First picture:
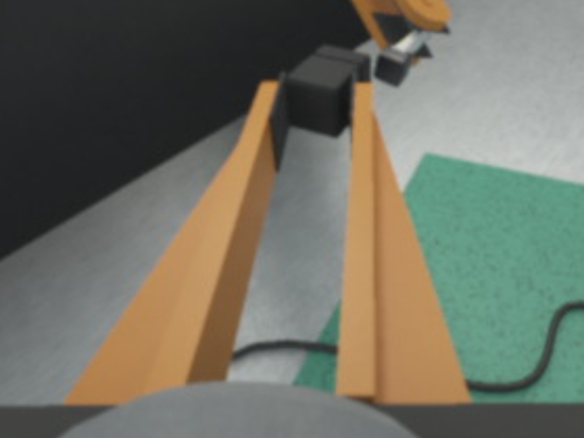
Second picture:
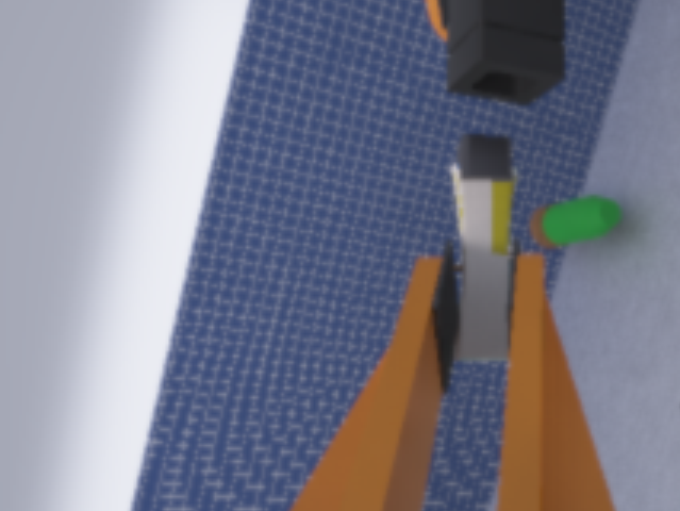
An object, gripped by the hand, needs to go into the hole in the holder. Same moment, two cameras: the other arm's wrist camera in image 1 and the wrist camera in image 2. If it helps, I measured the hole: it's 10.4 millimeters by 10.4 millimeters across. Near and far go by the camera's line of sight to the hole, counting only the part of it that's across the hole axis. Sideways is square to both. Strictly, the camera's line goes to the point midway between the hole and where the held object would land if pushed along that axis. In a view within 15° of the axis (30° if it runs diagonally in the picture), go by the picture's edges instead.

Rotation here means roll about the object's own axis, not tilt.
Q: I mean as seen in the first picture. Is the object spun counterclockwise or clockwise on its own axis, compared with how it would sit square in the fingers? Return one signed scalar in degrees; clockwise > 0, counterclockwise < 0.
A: -15
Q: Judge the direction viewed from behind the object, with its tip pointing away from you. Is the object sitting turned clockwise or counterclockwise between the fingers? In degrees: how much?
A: clockwise, 15°
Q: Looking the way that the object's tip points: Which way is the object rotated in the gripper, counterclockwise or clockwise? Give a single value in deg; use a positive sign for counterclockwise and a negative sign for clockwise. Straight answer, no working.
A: -15
